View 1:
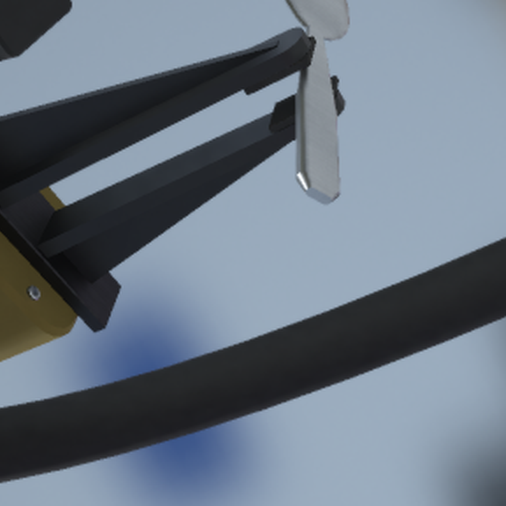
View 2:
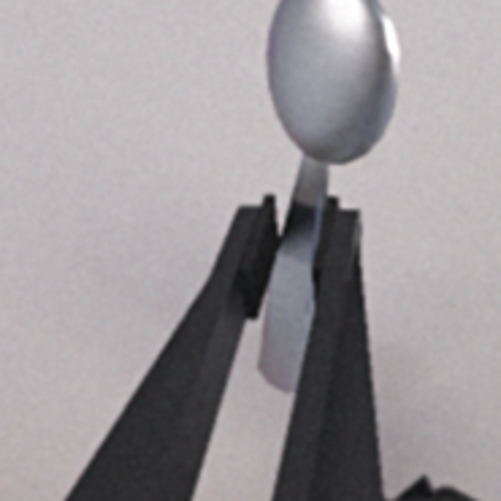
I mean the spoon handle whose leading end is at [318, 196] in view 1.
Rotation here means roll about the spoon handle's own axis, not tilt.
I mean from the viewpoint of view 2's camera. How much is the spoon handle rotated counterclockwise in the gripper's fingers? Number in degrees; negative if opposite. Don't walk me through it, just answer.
-24
